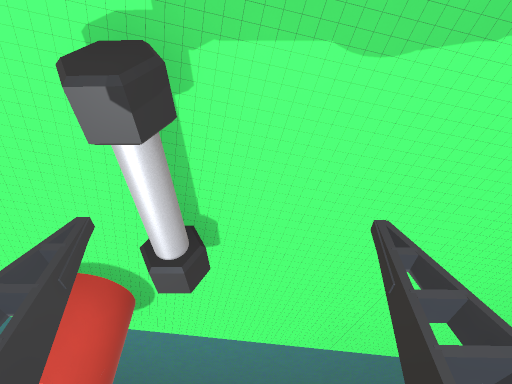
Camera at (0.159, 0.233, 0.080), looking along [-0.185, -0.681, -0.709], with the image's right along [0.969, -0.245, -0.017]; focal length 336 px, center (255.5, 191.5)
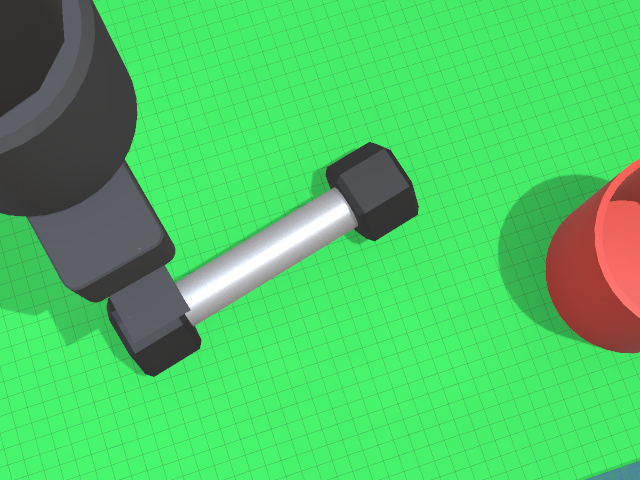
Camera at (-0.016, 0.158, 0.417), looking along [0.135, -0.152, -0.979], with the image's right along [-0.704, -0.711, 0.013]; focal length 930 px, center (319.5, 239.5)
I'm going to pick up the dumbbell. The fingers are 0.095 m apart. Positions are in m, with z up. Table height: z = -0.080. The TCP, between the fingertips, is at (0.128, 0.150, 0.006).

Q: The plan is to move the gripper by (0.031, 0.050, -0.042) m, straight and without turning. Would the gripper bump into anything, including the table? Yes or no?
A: No

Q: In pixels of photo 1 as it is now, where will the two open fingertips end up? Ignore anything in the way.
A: (136, 5) and (442, 5)

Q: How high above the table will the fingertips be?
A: 0.044 m

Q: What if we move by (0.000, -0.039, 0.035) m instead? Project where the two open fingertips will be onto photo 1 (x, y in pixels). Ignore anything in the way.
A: (120, 371) and (396, 376)
